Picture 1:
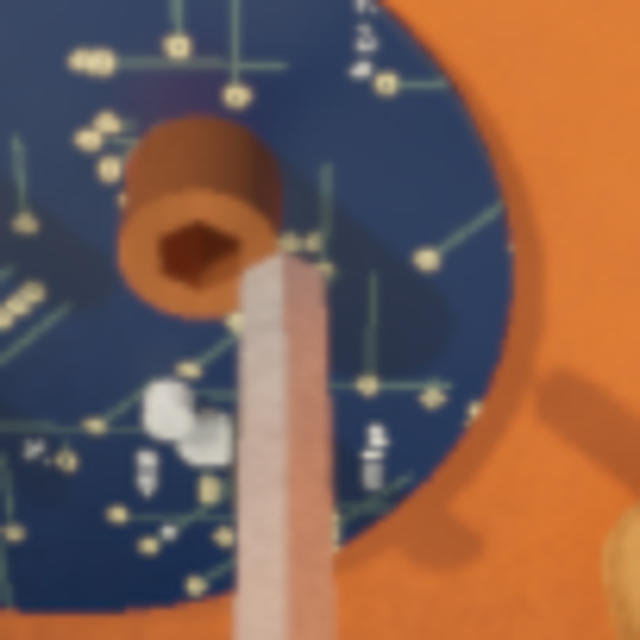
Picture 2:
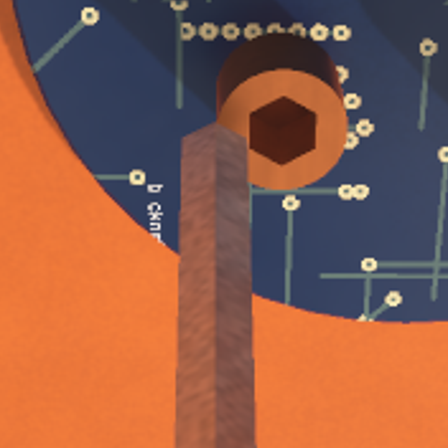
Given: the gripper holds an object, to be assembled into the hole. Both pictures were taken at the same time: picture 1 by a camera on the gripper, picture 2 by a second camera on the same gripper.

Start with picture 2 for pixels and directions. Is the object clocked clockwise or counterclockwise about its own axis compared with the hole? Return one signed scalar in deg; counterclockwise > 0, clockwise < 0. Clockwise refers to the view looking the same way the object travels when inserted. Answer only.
+1
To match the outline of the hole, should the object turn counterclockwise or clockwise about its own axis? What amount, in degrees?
clockwise, 1°
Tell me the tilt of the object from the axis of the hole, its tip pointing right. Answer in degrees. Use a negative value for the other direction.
+1
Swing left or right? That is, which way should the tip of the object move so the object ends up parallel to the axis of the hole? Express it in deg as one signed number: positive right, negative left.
-1
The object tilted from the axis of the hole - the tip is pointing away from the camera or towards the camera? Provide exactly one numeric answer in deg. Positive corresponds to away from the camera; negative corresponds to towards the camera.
-8
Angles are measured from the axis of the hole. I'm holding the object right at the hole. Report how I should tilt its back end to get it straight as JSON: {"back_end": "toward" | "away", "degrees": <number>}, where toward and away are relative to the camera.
{"back_end": "toward", "degrees": 8}
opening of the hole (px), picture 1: [199, 256]
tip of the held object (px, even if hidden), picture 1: [283, 288]
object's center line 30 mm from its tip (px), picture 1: [285, 544]
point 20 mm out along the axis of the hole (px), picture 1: [190, 441]
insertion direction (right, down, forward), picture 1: [-0.01, -0.76, 0.65]
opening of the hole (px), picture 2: [282, 131]
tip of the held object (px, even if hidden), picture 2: [214, 151]
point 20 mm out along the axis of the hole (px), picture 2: [293, 230]
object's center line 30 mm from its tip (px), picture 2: [215, 359]
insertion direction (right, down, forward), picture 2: [-0.04, -0.56, 0.83]
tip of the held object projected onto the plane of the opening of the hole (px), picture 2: [214, 133]
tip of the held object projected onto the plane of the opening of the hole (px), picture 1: [283, 254]
